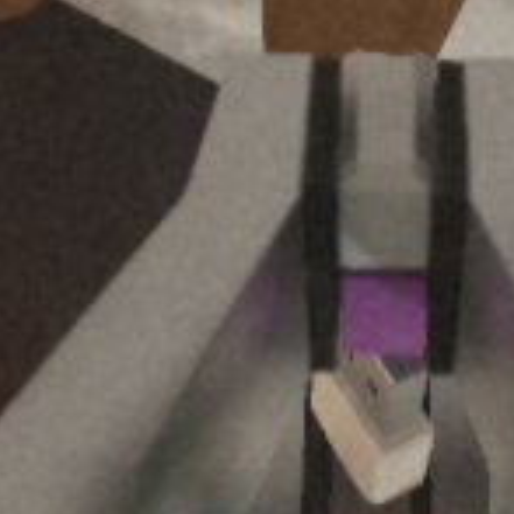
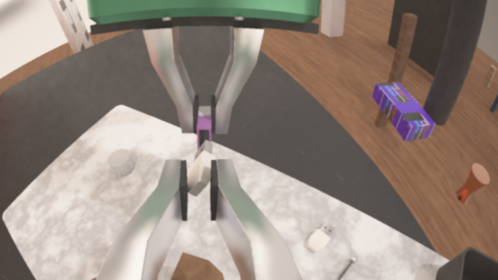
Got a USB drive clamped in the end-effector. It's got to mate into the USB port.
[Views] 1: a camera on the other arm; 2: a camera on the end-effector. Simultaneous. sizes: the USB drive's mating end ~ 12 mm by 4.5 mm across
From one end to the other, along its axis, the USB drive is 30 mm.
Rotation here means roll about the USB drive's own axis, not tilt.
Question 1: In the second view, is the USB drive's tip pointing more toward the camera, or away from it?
away
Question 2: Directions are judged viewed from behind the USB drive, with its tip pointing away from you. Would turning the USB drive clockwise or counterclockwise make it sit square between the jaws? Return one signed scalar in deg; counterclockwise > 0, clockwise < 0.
+31
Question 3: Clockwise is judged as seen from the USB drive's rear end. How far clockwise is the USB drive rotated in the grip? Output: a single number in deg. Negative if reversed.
+31
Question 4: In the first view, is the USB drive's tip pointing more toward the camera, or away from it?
toward
